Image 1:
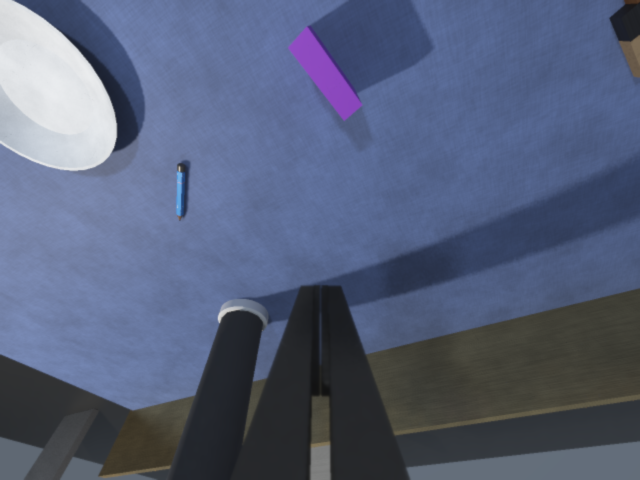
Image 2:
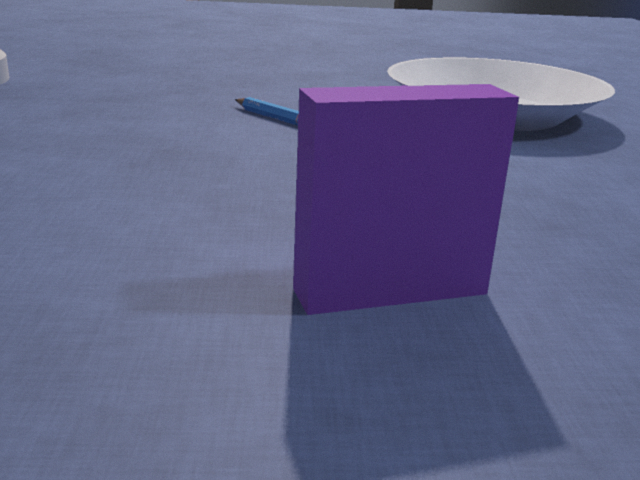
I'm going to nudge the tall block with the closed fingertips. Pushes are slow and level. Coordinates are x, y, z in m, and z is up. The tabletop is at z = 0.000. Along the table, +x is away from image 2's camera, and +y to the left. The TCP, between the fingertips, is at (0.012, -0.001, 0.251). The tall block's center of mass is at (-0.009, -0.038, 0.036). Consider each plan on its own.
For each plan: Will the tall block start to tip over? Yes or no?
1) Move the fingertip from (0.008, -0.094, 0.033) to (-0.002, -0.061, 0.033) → No
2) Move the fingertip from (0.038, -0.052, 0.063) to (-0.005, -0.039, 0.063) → Yes
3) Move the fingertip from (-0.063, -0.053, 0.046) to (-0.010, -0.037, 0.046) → Yes
